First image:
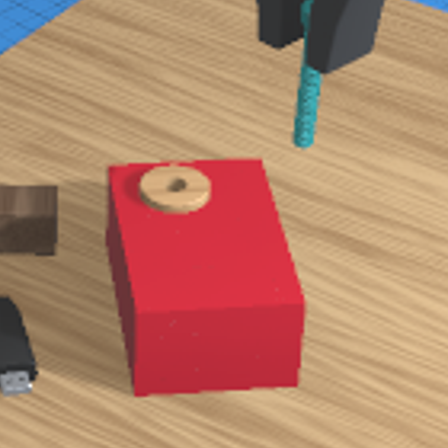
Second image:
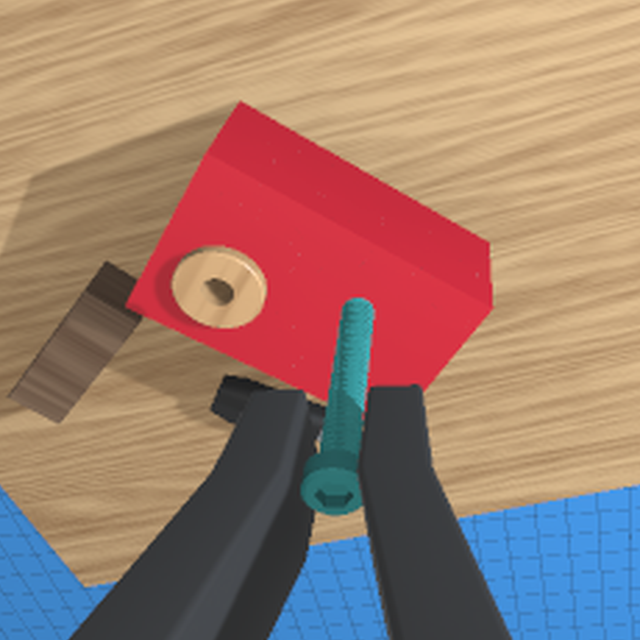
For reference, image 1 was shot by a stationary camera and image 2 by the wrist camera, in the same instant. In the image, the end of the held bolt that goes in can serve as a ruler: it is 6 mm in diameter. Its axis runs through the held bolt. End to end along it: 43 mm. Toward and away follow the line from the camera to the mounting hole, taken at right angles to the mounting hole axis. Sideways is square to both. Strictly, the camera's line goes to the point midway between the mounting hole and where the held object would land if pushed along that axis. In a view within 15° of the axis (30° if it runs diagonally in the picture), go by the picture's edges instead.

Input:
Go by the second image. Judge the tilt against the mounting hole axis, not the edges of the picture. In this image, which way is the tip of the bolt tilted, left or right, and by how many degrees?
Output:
Left, 2 degrees
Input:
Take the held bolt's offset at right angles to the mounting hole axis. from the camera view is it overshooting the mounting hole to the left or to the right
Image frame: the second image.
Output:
to the right
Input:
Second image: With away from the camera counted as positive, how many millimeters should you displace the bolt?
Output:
26.4 mm
